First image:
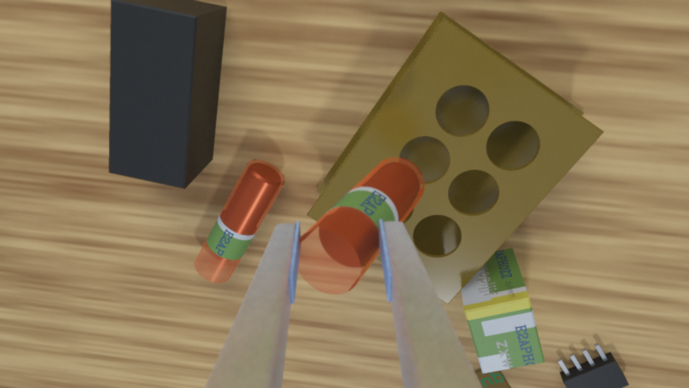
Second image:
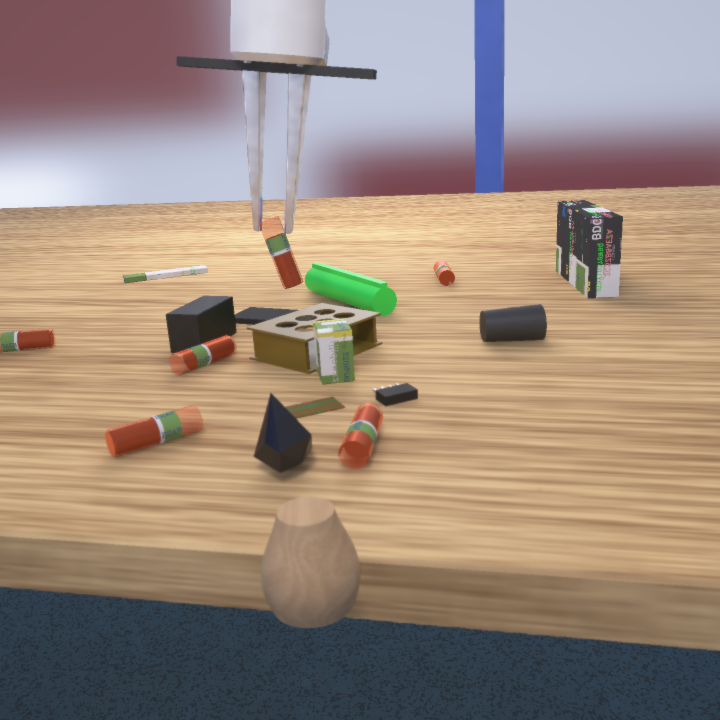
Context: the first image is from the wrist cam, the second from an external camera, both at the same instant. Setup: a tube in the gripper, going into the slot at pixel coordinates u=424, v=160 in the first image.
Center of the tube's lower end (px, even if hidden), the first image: [399, 181]
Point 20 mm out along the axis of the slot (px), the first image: [425, 184]
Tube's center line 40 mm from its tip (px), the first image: [342, 244]
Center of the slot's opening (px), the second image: [306, 318]
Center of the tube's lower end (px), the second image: [293, 285]
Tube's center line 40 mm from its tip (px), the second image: [272, 231]
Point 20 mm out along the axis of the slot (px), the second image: [303, 290]
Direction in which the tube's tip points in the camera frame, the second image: [0.34, 0.91, 0.26]
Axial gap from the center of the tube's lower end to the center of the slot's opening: 23.5 mm
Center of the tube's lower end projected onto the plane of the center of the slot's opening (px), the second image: [296, 317]
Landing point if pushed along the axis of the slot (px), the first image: [400, 154]

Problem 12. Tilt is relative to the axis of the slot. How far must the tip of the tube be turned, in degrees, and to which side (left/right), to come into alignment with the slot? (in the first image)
17 degrees, left

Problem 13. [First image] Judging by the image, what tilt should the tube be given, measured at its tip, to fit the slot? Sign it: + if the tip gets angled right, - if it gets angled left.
-17°

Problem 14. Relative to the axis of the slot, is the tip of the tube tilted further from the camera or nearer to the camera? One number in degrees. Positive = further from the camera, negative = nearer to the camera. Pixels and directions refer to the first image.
1

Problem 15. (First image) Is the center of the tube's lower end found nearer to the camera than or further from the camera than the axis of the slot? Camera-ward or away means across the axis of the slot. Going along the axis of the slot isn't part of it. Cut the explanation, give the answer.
Nearer

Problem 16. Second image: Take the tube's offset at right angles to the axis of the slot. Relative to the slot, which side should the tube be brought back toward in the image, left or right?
Right

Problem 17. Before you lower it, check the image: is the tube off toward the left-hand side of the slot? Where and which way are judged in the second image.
Yes
